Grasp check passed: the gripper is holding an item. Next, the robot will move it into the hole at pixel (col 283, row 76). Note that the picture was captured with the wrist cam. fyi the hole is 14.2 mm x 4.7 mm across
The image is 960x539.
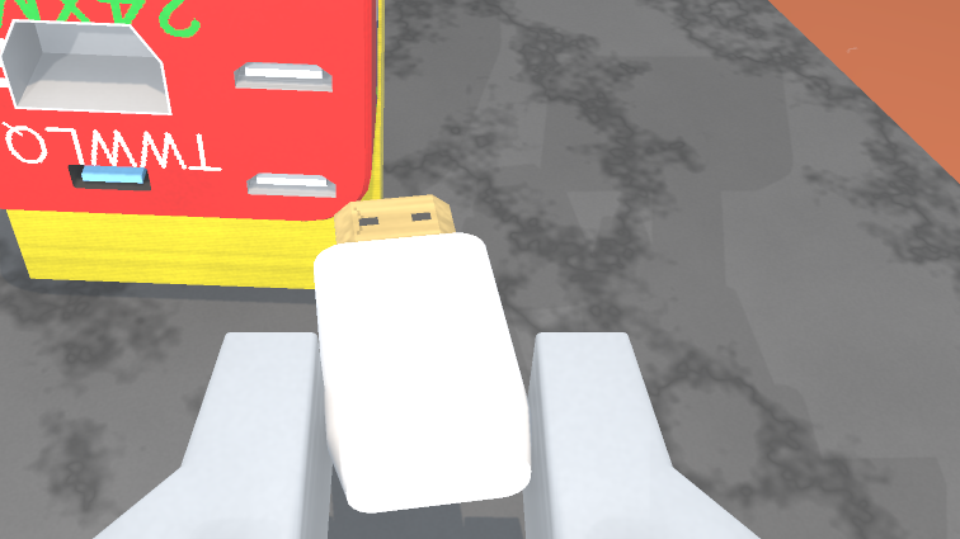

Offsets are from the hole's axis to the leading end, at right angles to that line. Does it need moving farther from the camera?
Yes.
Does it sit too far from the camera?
No.
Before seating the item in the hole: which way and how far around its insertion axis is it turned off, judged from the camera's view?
counterclockwise 2°
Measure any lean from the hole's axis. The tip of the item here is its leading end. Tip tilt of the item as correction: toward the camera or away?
As correction, the tip should be tilted 7° toward the camera.
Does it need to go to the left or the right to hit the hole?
left
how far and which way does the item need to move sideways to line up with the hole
16.4 mm left
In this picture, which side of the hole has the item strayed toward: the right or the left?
It has strayed toward the right.
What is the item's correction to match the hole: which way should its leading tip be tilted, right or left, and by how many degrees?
Right, 8 degrees
